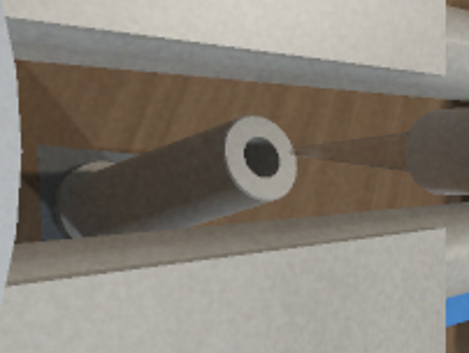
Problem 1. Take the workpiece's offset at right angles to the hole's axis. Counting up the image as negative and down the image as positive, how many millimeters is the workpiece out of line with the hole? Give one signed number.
+0.9 mm
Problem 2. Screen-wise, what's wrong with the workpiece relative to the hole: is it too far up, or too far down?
It's too far down on the screen.
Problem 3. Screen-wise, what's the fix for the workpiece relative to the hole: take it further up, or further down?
Take it further up on the screen.
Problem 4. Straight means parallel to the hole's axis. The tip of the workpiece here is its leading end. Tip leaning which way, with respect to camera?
Away from the camera.
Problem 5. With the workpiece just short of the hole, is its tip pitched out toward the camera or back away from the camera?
Back away from the camera
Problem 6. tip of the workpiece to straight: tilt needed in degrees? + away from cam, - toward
-17°
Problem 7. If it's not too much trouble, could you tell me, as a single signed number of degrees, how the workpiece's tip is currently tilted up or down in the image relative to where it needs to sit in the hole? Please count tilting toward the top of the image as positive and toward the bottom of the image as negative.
+10°
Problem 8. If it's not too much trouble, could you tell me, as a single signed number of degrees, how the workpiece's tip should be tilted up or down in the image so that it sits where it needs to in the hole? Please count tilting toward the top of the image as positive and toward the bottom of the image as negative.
-10°
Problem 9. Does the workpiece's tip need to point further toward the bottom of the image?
Yes
